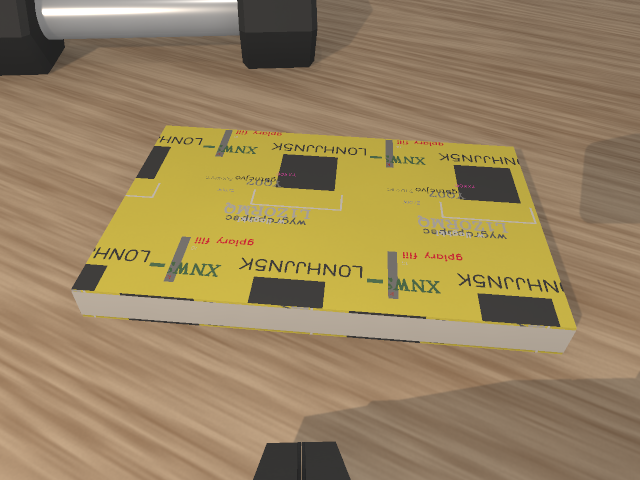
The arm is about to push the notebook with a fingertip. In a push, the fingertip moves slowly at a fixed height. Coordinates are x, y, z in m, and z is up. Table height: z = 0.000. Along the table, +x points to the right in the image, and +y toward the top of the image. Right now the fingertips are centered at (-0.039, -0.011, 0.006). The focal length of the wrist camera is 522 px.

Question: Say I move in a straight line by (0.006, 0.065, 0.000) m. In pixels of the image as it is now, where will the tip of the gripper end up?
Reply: (325, 261)

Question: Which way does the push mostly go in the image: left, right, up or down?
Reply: up

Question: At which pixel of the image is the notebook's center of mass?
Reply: (328, 219)

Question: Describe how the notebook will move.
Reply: It slides along with almost no turn.

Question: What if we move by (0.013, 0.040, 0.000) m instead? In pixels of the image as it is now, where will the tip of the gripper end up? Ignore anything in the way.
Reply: (348, 325)
